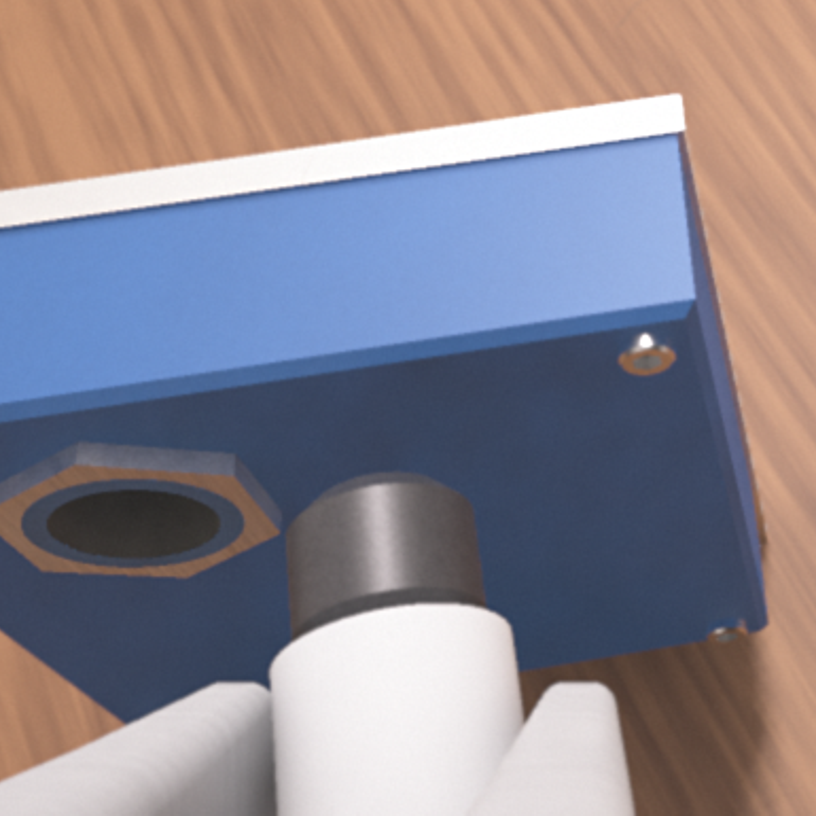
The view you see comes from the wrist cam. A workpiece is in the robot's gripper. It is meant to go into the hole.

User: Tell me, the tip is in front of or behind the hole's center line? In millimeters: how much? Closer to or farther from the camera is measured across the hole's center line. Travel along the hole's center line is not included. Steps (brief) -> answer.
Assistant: Tip at [379, 502], hole at [135, 524]
Gap along the axis ≈ 11.6 mm
Pushed straight in, it lands at [381, 385]
Its miss has a component of 139.5 px toward the viewer
Scale that way ≈ 4.86 px/mm
Offset = 139.5 / 4.86 = 28.7 mm
Answer: 28.7 mm in front
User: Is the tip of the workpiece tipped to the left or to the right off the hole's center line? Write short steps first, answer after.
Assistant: Tip at [379, 502]
20 mm back along its center line: [400, 726]
If it were straight, that would be at [375, 731]
The difference has a component of 24.8 px to the right
At about 12.98 px/mm, that's 24.8 / 12.98 = 1.9 mm
Its rear end leans asin(1.9 / 20) = 5° that way, so its tip points to the left
Answer: left
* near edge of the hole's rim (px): [133, 489]
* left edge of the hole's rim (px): [46, 526]
